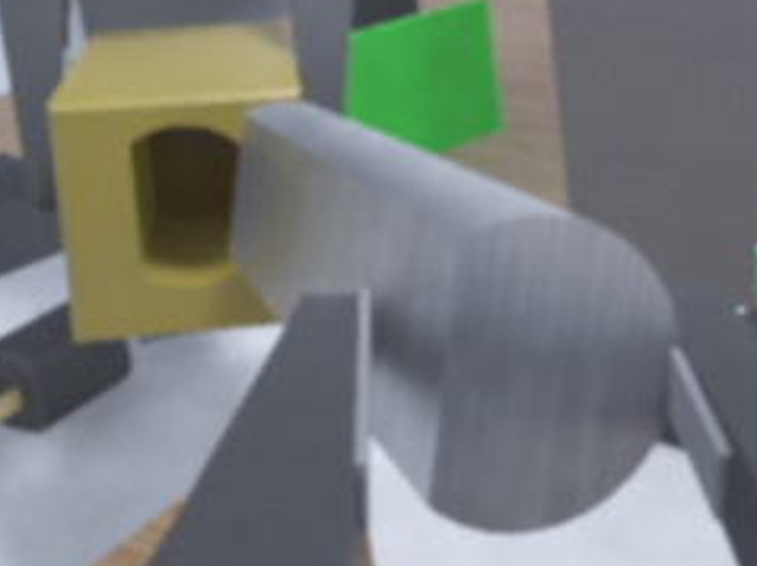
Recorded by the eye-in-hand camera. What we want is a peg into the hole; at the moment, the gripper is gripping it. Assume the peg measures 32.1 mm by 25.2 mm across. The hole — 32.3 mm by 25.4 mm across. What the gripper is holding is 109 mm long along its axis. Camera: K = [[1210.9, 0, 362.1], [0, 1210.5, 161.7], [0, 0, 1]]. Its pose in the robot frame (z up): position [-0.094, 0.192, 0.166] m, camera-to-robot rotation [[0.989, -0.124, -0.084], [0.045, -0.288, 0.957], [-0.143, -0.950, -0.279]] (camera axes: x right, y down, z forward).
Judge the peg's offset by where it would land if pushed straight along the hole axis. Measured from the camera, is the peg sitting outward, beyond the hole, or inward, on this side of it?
Inward
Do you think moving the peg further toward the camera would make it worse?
Yes
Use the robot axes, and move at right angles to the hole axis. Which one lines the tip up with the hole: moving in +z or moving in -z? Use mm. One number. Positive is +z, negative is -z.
-3.1
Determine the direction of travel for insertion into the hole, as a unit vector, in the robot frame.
[-0.16, 0.99, 0.00]
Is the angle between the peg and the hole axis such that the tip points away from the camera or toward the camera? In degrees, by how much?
6 deg away
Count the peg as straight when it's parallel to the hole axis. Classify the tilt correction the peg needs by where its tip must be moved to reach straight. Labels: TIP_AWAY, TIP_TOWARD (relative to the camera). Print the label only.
TIP_TOWARD
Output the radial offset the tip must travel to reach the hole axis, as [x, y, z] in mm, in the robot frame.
[-18.9, -3.0, -3.1]
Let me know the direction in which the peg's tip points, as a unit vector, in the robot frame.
[-0.34, 0.94, -0.09]
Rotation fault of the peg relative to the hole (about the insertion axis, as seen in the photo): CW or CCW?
CW
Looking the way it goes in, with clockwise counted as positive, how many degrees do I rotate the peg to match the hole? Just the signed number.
-11
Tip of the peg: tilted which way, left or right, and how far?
10° to the left
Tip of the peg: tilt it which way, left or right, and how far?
10° to the right
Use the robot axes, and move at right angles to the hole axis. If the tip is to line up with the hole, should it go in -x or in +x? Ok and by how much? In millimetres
18.9 mm -x
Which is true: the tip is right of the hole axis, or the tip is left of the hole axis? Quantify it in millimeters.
18.5 mm right
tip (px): [285, 189]
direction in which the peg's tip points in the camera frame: [-0.28, -0.15, 0.95]
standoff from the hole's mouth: 9.4 mm
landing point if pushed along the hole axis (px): [283, 175]
